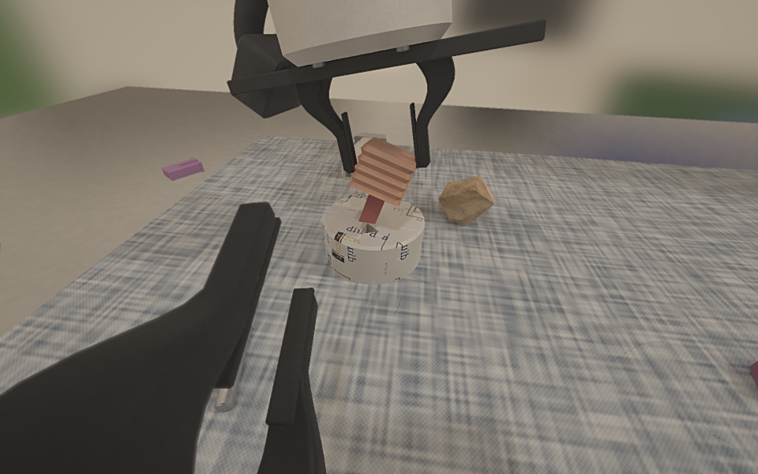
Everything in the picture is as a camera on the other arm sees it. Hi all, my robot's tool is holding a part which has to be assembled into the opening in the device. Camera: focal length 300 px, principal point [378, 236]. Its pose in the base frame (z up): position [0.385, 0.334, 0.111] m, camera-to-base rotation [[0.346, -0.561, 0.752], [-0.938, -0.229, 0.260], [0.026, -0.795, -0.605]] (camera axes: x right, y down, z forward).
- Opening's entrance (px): [368, 229]
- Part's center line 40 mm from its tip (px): [392, 151]
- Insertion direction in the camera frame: [-0.03, 0.80, 0.61]
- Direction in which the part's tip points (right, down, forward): [-0.35, 0.81, 0.47]
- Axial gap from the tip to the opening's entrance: 5.8 mm
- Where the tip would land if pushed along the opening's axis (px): [365, 228]
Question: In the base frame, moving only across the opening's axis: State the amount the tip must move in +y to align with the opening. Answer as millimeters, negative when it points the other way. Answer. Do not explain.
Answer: -2.0
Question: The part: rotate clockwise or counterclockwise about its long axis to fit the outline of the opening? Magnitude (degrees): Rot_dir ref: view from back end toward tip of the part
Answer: Clockwise, 7°
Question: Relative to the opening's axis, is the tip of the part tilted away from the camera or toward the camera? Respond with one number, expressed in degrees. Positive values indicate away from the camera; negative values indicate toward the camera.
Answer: -6
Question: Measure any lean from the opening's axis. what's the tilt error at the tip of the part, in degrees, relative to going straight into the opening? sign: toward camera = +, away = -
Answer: +6°
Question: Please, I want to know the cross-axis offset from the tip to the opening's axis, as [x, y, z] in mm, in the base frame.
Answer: [0.1, -2.0, 0.0]
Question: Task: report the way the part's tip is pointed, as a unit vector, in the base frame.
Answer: [-0.22, 0.27, -0.94]
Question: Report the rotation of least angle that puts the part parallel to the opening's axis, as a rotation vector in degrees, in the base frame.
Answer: [-16, -13, 0]
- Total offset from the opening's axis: 2.0 mm
